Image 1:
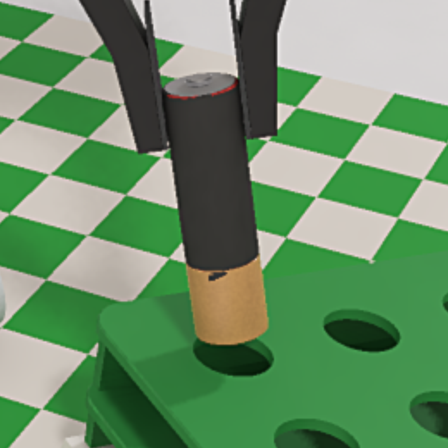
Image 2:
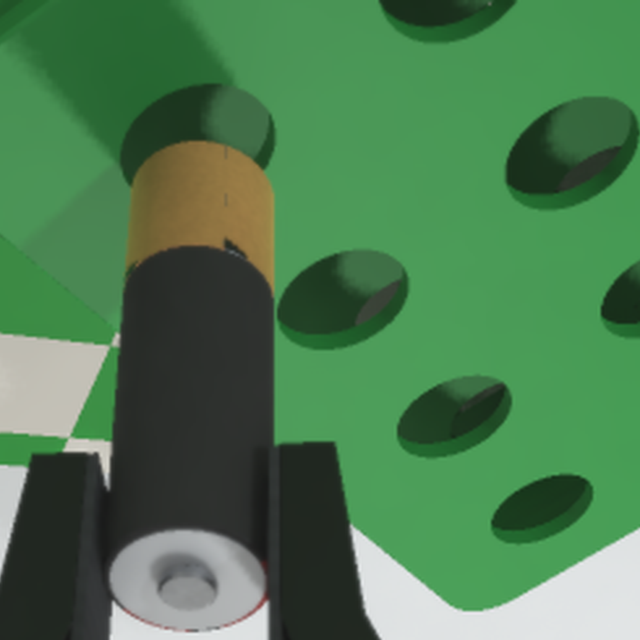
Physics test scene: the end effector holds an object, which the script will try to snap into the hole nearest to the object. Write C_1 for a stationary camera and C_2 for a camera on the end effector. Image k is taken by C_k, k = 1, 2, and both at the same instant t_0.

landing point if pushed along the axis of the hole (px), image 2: (187,158)
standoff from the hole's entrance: 5.9 mm
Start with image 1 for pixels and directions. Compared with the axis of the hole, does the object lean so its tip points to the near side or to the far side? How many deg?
near side, 5 deg
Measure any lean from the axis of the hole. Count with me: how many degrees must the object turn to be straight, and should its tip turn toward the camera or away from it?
5 degrees, away from the camera.
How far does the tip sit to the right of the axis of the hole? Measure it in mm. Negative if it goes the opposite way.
-1.1
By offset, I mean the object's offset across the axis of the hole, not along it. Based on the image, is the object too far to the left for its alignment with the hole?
Yes
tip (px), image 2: (203,199)
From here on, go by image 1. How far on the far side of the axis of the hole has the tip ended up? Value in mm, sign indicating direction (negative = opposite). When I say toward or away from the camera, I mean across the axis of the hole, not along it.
-1.0
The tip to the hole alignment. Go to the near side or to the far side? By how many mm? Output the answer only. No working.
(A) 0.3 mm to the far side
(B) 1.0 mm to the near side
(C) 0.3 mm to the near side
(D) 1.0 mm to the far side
D
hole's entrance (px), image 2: (198,149)
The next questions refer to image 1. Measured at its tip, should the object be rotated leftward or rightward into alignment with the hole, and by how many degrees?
Leftward, 17°
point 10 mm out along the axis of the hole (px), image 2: (225,218)
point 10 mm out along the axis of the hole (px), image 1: (241,310)
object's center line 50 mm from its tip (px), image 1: (199,83)
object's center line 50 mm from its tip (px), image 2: (188,582)
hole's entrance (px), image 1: (233,353)
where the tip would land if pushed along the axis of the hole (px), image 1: (227,354)
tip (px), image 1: (232,329)
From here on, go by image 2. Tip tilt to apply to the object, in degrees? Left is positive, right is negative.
+14°
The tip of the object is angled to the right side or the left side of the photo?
It is angled to the right side.
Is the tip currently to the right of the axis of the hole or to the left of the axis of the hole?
left
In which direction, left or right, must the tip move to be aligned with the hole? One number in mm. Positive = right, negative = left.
+1.4
